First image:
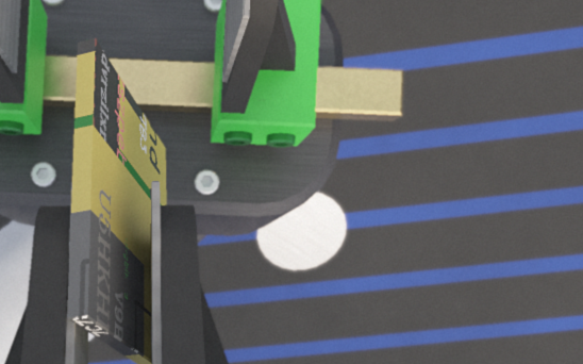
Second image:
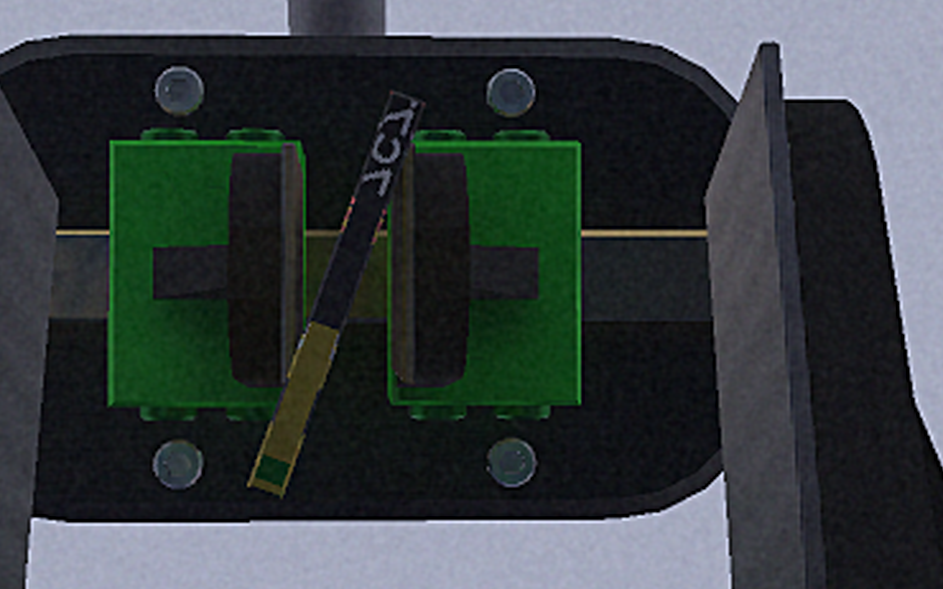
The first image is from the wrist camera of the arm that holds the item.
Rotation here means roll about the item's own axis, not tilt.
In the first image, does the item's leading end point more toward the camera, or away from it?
away
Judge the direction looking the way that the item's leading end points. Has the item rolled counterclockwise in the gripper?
yes
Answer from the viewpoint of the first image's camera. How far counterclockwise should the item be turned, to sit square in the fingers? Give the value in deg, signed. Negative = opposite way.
-20
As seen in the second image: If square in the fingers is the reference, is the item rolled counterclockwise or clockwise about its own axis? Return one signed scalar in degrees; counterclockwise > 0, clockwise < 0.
-20
